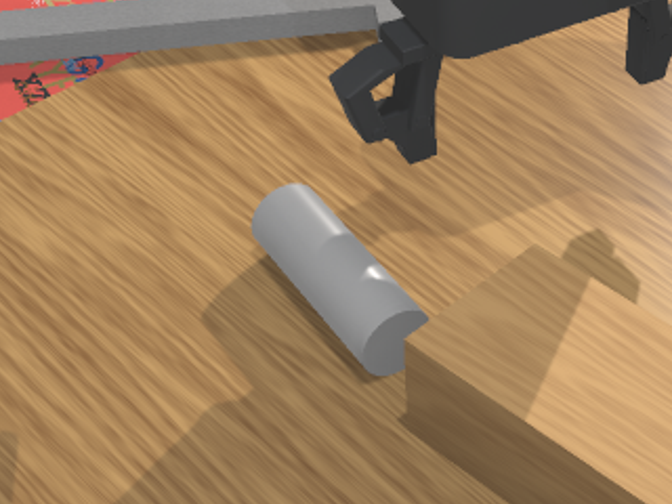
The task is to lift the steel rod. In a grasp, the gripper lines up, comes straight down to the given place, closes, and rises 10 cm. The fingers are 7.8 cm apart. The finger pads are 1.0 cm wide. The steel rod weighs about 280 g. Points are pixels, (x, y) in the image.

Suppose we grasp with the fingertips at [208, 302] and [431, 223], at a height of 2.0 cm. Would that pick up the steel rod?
No
